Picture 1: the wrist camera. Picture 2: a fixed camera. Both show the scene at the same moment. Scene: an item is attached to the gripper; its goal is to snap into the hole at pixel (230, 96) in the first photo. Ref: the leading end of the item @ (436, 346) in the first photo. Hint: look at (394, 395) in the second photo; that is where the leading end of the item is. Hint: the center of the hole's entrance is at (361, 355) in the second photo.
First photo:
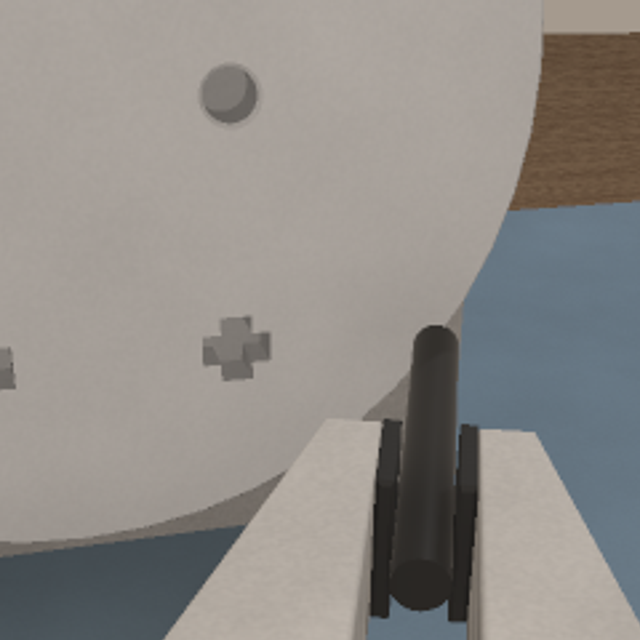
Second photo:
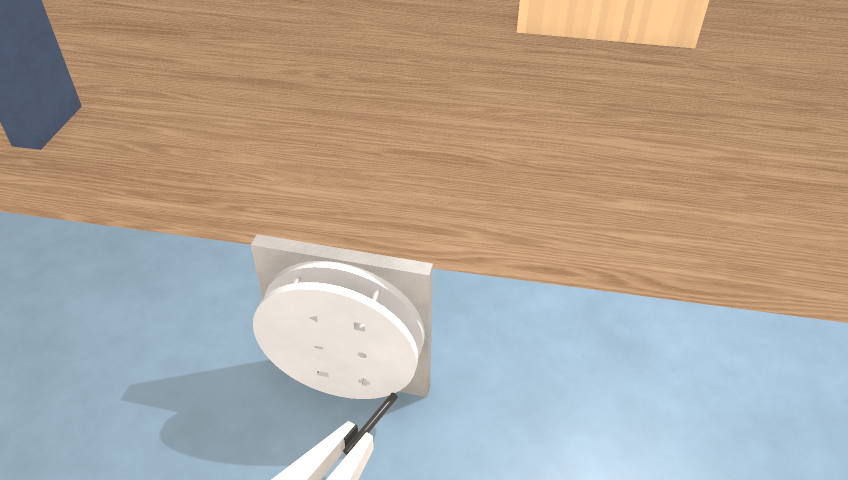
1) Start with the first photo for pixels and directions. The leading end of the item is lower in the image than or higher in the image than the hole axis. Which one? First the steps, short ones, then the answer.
Tip at (436, 346), hole at (230, 96)
Gap along the axis ≈ 7.2 mm
Pushed straight in, it lands at (419, 326)
Its miss has a component of 250.9 px toward the bottom of the picture
Scale that way ≈ 7.15 px/mm
Offset = 250.9 / 7.15 = 35.1 mm
Answer: Lower

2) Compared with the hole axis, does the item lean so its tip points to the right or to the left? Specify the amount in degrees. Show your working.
Tip at (436, 346)
50 mm back along its center line: (423, 533)
If it were straight, that would be at (588, 526)
The difference has a component of 156.4 px to the left
At about 8.59 px/mm, that's 156.4 / 8.59 = 18.2 mm
Its back end leans asin(18.2 / 50) = 21° that way, so its tip points to the right
Answer: Right, 21°

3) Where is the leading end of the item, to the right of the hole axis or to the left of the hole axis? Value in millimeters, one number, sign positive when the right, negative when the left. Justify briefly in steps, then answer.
Tip at (436, 346), hole at (230, 96)
Gap along the axis ≈ 7.2 mm
Pushed straight in, it lands at (419, 326)
Its miss has a component of 174.2 px to the right
Scale that way ≈ 7.18 px/mm
Offset = 174.2 / 7.18 = 24.3 mm
Answer: 24.3
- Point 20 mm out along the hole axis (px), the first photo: (269, 140)
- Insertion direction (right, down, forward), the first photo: [-0.36, -0.51, 0.78]
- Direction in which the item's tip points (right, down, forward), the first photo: [0.01, -0.53, 0.85]
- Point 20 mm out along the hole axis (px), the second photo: (354, 377)
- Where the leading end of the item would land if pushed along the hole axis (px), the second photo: (396, 387)
